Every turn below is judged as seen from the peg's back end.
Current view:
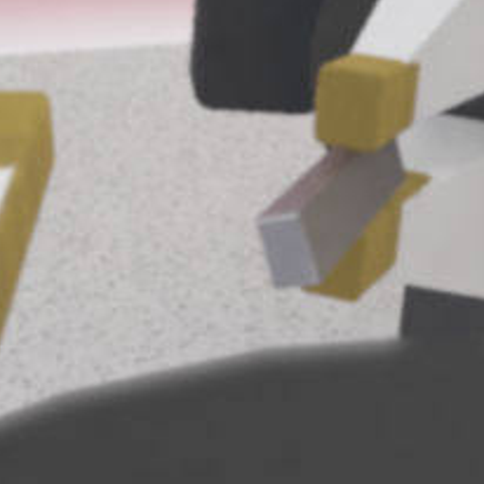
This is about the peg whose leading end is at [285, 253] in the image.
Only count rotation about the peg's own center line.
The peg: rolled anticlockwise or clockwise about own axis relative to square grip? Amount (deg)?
clockwise, 20 degrees
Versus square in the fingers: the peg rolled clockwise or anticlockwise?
clockwise
